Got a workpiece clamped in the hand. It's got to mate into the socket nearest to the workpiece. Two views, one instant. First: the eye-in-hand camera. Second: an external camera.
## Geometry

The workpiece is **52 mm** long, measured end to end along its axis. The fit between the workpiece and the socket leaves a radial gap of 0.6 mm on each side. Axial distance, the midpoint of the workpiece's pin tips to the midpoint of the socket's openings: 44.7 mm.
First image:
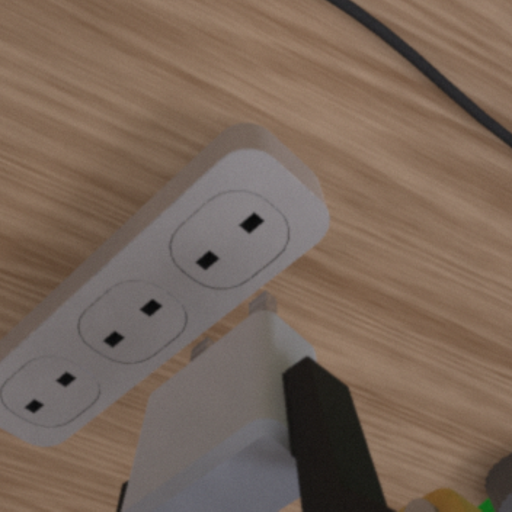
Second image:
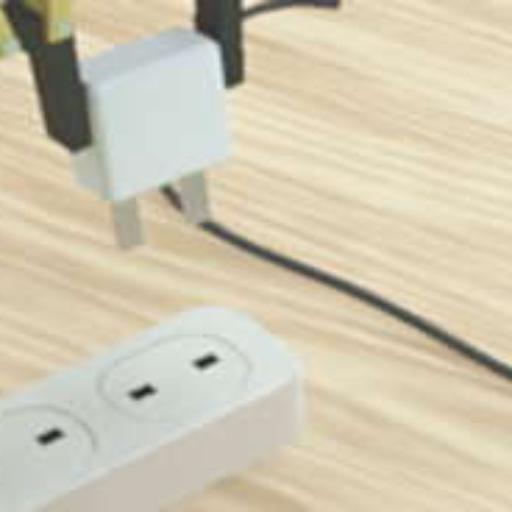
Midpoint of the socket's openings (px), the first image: x=229, y=242
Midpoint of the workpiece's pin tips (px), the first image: x=233, y=323
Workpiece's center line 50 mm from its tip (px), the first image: x=221, y=497
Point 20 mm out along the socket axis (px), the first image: x=229, y=278
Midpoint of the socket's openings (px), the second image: x=174, y=376
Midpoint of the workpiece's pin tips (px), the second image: x=164, y=233
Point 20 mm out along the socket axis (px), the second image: x=167, y=318
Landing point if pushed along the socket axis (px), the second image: x=181, y=367
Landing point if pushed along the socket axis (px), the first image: x=232, y=230

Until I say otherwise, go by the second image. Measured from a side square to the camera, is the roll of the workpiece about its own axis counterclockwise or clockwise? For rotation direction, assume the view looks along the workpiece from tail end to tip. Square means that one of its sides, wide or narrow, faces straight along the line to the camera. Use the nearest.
Counterclockwise

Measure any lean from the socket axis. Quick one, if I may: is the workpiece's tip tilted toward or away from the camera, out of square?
Toward

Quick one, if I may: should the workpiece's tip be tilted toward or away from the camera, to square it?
Away

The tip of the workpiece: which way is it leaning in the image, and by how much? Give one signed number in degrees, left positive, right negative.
-2°

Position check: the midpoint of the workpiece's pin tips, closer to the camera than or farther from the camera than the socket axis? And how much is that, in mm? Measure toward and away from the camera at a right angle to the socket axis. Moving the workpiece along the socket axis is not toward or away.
Farther, 4.3 mm

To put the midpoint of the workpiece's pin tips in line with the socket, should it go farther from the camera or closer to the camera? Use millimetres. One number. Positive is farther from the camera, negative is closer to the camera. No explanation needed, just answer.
-4.3

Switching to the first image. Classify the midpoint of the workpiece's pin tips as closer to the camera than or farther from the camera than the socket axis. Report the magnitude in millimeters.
Closer, 4.7 mm

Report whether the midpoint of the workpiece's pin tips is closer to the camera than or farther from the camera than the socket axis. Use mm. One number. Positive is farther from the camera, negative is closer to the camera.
-4.7

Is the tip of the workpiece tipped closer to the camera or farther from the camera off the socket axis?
Farther

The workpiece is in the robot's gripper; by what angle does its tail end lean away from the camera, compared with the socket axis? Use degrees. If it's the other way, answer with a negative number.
-5
